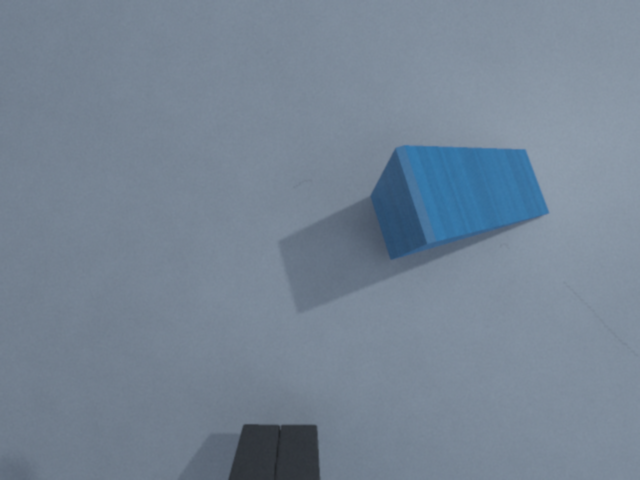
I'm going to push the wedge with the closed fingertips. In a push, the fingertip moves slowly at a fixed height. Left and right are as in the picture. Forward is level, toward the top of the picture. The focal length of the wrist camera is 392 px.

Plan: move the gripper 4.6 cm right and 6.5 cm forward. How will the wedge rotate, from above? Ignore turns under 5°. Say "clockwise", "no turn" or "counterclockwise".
clockwise
